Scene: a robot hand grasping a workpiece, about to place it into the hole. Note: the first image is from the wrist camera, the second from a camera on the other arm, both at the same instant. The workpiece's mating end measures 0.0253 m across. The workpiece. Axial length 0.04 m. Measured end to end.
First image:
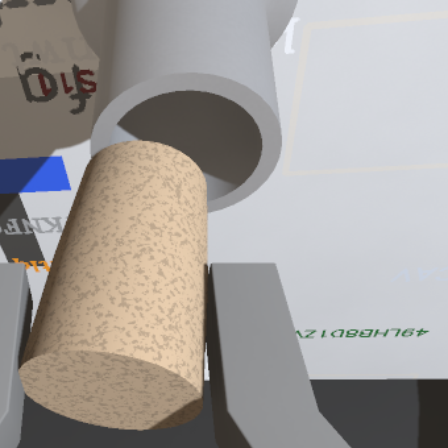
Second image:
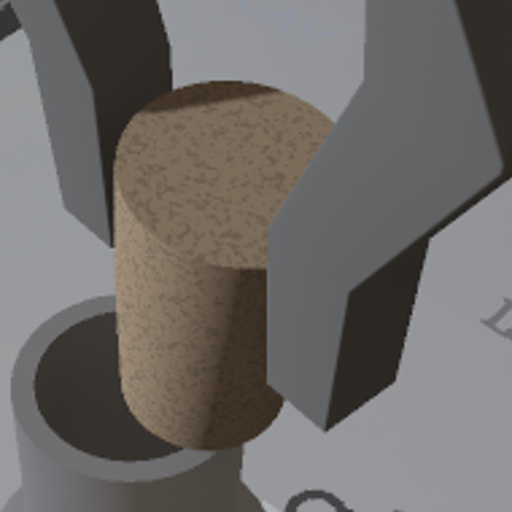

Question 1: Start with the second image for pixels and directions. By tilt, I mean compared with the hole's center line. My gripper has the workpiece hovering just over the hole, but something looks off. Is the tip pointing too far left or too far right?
Too far left.

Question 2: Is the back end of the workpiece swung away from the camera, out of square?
No

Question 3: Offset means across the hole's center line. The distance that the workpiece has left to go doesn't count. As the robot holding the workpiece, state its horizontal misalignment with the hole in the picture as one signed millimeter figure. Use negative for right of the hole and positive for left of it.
-9.8 mm

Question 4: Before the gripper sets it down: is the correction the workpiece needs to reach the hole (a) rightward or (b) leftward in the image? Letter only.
b

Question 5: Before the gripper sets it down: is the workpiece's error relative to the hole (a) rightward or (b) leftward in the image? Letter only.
a
